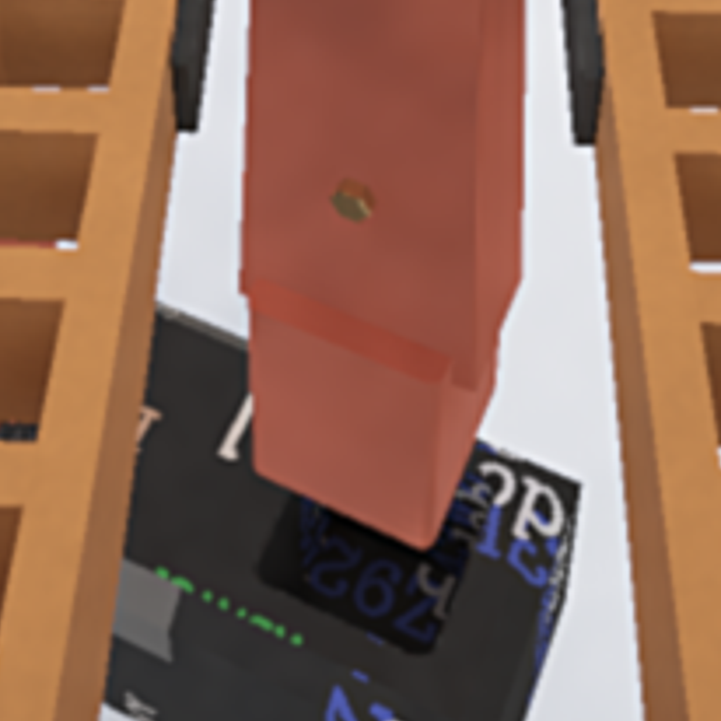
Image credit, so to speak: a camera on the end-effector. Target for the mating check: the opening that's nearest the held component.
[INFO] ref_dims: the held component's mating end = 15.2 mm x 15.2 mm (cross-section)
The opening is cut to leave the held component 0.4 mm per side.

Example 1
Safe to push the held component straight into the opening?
Yes. It's lined up and straight, so slide it straight in.

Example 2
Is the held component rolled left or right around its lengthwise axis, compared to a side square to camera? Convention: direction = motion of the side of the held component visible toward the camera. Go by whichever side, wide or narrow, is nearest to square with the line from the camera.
Left
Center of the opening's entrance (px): (377, 526)
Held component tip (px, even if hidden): (377, 428)
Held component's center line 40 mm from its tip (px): (385, 95)
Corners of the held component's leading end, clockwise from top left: (333, 319), (493, 386), (426, 550), (256, 472)
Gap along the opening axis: 15 mm
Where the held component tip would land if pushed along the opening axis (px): (375, 526)
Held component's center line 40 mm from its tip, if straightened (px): (385, 94)
